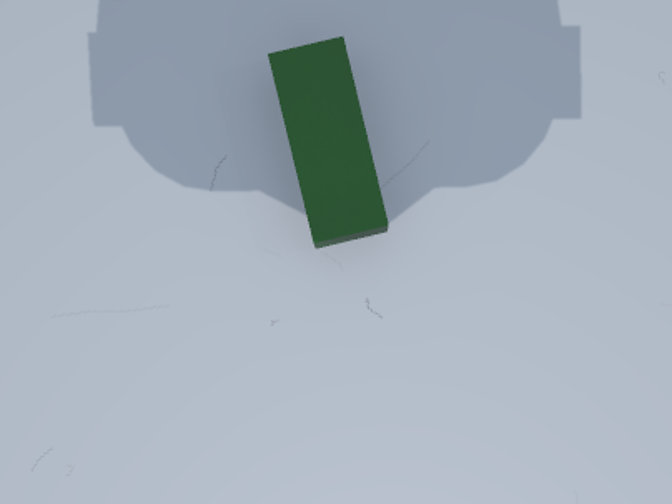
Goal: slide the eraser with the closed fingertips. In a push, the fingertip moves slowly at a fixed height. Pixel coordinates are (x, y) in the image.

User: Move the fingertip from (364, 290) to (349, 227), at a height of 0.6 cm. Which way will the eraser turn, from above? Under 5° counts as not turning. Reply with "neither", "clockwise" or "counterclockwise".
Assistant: neither
